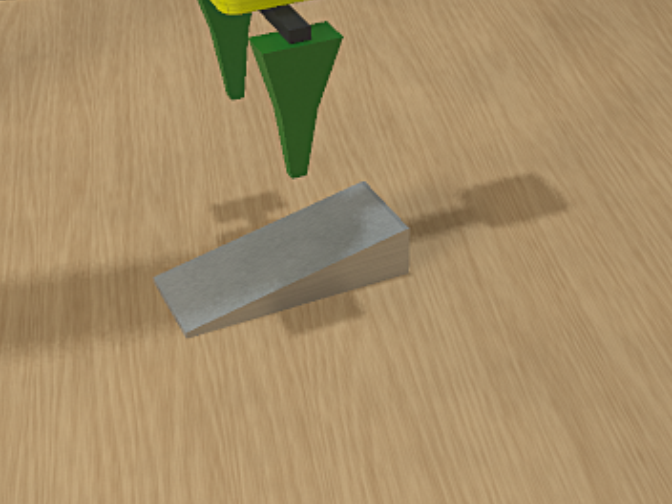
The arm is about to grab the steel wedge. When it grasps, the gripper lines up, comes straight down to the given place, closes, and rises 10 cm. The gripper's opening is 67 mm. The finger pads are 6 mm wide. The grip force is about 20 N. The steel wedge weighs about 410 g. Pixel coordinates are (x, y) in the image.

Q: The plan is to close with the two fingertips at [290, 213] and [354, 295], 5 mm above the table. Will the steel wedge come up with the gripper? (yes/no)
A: yes
